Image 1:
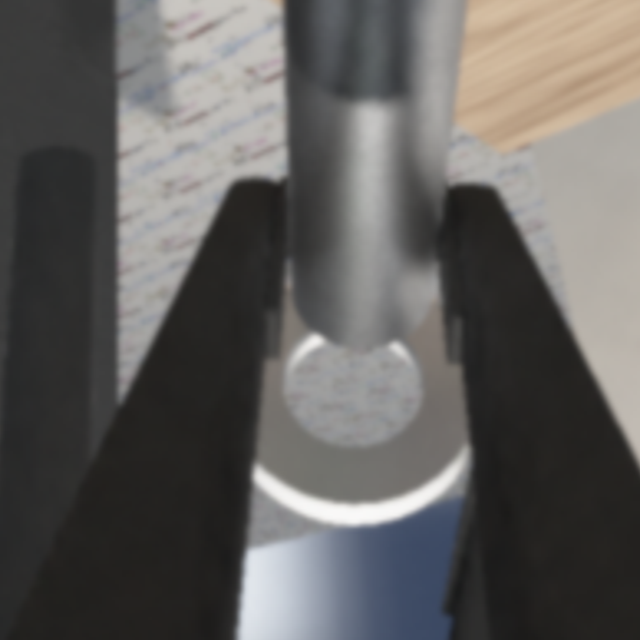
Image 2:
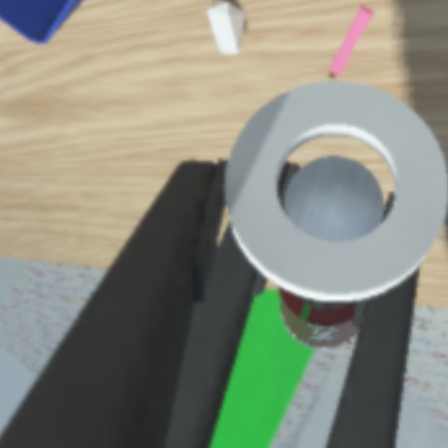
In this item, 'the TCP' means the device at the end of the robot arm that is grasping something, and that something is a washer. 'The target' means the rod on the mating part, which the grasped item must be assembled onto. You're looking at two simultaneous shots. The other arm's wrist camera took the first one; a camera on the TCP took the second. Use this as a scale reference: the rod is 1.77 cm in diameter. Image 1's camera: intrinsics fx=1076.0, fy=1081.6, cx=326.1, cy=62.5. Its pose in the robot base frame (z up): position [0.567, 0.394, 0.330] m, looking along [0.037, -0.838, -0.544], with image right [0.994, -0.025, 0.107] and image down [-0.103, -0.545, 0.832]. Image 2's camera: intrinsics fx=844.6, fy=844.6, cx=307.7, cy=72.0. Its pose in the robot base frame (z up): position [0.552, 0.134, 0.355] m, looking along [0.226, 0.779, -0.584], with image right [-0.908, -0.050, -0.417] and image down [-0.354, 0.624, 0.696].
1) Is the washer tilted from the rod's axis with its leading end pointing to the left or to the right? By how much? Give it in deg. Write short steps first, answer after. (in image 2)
Leading end at [335, 190]
10 mm back along its center line: [337, 170]
If it were straight, that would be at [337, 170]
The difference has a component of 0.0 px to the left
At about 6.76 px/mm, that's 0.0 / 6.76 = 0.0 mm
Its rear end leans asin(0.0 / 10) = 0° that way
So: 0°
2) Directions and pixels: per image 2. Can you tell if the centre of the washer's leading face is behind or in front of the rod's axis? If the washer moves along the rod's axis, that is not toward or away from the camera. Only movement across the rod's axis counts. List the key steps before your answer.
Image 2: leading end at [335, 190], rod at [334, 202]
Image 1: leading end at [353, 379], rod at [361, 287]
Let g be the gap along the axis, d the offset away from image 2's camera, and s the offset to the right in image 2
s ≈ 0.0 mm
In image 2 it looks 1.8 mm out along the axis: 0.29 g + 0.96 d = 1.8
In image 1 it looks 12.0 mm out along the axis: 0.57 g - 0.81 d - 0.13 s = 12.0
Solving: g = 16.6 mm, d = -3.1 mm
So: In front
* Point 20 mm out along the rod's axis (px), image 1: [357, 371]
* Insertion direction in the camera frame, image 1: [0.00, -0.72, -0.69]
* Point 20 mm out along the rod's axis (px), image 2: [338, 164]
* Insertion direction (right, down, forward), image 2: [0.00, 0.43, 0.90]
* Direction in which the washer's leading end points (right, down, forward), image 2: [0.00, 0.44, 0.90]
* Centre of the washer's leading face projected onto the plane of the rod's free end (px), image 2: [332, 219]
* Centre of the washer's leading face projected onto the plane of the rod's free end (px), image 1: [356, 308]
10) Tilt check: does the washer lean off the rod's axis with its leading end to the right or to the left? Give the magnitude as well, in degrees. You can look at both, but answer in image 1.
0°
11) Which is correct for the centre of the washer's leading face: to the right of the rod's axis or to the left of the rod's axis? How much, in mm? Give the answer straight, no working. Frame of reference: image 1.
0.5 mm left
